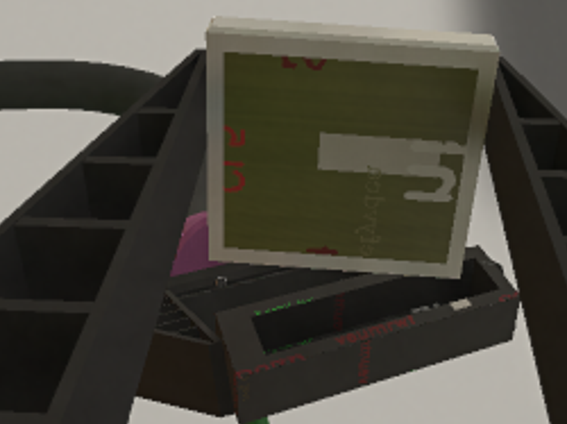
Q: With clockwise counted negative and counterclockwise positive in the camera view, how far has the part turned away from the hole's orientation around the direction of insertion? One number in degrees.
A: -24°
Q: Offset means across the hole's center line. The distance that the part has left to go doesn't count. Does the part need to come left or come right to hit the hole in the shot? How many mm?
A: Right, 11.6 mm
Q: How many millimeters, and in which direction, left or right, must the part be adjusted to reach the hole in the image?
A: 11.6 mm, right
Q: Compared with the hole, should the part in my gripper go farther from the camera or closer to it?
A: It should go farther from the camera.
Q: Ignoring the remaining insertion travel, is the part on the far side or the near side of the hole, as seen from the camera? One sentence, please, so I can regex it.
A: It is on the near side.
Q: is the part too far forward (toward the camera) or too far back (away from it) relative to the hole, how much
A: too far forward, 5.9 mm
